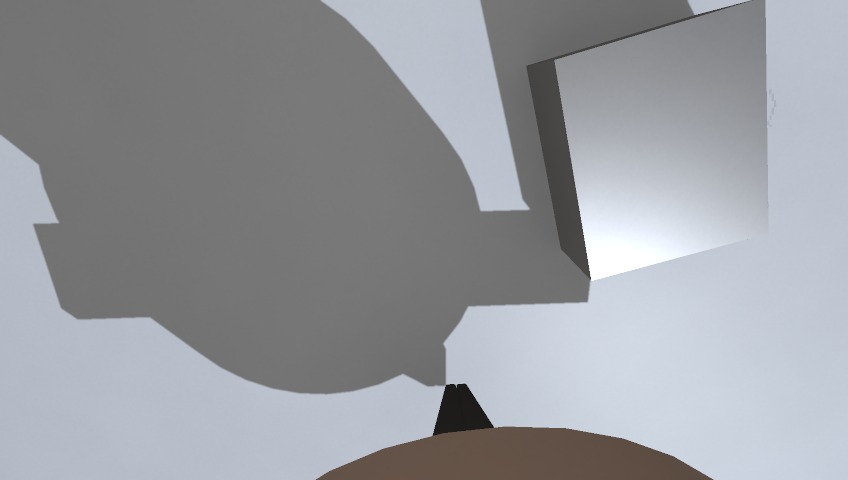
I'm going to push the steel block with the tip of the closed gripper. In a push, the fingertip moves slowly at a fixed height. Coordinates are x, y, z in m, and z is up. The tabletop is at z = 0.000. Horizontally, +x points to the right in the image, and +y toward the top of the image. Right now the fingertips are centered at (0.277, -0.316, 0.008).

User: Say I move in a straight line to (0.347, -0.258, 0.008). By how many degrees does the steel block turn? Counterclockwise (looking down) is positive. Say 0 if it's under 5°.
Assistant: 20

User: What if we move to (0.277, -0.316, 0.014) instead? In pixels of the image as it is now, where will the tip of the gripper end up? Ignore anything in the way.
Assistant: (458, 417)
